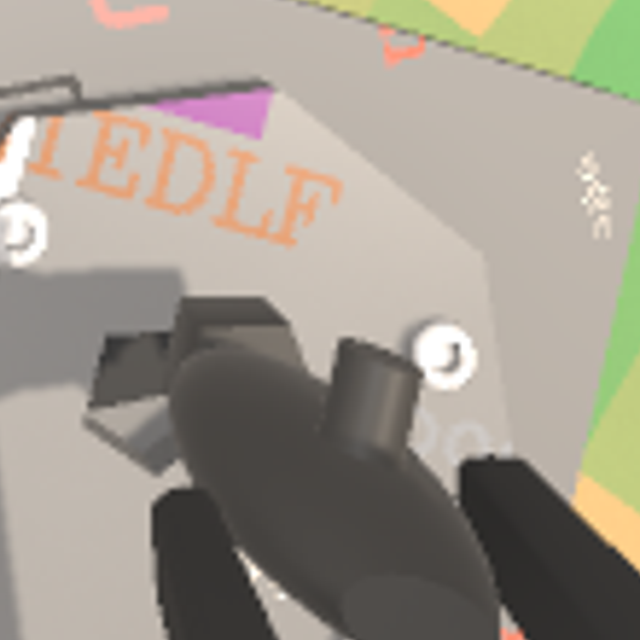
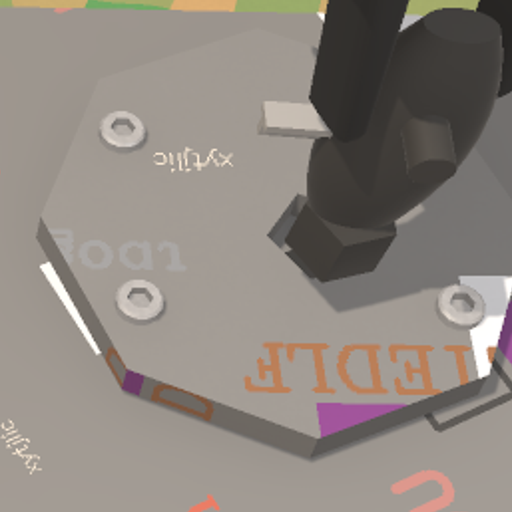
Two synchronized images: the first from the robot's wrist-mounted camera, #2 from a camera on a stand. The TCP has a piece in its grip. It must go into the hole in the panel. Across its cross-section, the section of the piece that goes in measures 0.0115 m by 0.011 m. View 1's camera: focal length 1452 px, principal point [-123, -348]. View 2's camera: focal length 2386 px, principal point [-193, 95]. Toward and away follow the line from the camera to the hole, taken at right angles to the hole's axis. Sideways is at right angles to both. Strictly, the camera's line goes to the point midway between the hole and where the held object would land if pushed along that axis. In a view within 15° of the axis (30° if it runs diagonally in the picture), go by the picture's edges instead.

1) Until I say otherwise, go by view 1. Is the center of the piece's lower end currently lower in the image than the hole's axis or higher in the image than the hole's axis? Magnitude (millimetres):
Higher, 7 mm
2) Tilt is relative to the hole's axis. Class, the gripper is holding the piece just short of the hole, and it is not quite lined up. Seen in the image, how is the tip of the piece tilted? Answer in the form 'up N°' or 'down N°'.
down 4°
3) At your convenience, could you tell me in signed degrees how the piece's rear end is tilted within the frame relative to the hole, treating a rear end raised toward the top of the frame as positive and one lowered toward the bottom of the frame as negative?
+4°
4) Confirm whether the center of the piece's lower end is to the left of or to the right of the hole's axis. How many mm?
Right, 4 mm
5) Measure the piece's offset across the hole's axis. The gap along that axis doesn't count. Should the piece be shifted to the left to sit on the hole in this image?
Yes
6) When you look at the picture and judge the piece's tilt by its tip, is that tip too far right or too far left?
The tip is too far right.
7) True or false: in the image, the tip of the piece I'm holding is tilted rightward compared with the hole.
True
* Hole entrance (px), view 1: [153, 397]
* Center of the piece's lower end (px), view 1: [223, 356]
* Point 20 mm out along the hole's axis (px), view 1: [216, 501]
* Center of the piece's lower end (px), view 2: [330, 246]
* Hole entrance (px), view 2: [320, 236]
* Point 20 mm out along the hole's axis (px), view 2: [354, 147]
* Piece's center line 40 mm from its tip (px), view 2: [439, 63]
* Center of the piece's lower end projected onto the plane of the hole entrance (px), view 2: [314, 286]
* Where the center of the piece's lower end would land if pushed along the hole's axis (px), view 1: [193, 317]
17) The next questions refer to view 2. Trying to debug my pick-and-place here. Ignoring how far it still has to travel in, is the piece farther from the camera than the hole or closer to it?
Closer
